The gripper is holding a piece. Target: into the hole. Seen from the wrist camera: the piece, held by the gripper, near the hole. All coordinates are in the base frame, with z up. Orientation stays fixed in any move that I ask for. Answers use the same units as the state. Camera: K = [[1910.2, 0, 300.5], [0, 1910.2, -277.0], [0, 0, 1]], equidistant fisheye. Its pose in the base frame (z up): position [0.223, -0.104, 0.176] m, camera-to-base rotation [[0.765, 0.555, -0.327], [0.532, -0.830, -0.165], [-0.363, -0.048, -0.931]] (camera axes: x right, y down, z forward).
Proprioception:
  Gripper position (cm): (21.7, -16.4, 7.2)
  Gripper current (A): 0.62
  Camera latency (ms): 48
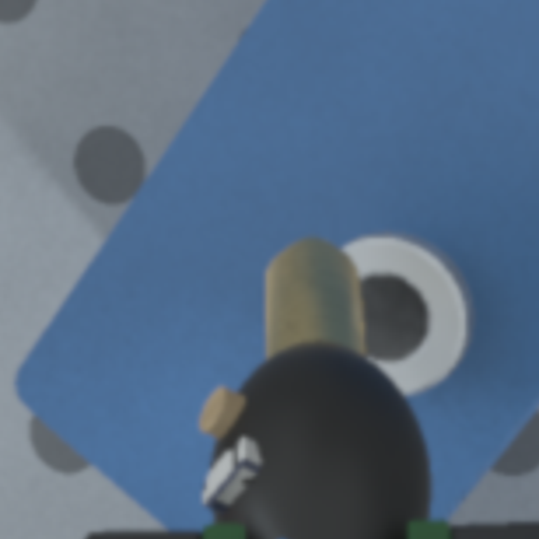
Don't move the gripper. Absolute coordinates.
(21.7, -16.4, 7.2)
